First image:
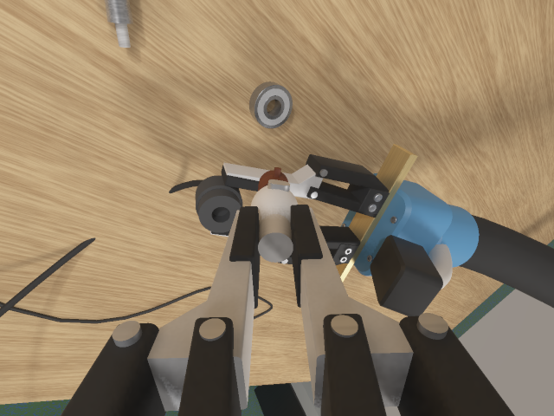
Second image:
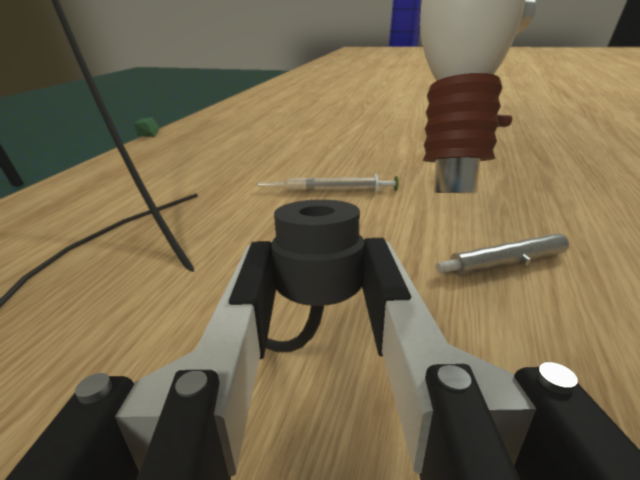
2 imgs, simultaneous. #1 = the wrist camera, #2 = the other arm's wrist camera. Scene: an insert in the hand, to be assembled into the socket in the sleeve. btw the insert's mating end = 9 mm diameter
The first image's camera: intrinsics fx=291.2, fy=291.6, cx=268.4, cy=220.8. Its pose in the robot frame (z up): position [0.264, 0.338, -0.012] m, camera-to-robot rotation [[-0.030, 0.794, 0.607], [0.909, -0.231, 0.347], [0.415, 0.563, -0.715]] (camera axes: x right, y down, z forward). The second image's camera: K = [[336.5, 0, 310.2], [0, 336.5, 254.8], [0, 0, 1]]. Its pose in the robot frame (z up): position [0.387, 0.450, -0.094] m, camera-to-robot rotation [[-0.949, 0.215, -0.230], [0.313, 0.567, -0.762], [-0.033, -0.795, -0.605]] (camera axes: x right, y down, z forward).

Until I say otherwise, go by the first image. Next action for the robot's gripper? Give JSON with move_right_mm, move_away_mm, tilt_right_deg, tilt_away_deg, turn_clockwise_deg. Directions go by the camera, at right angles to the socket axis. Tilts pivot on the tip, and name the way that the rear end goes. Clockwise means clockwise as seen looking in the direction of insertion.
{"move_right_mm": -32.2, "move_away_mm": 16.3, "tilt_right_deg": 11, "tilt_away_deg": 9, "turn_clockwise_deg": 0}
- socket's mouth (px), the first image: (221, 215)
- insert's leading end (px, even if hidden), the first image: (273, 179)
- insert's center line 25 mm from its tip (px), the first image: (274, 198)
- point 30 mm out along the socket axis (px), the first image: (226, 248)
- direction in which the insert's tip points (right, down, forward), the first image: [0.00, -0.46, 0.89]
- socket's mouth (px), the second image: (316, 210)
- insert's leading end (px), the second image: (454, 193)
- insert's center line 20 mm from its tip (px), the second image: (462, 96)
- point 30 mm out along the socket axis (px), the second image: (313, 94)
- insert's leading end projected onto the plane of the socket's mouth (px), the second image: (449, 230)
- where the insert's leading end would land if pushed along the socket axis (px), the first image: (269, 172)
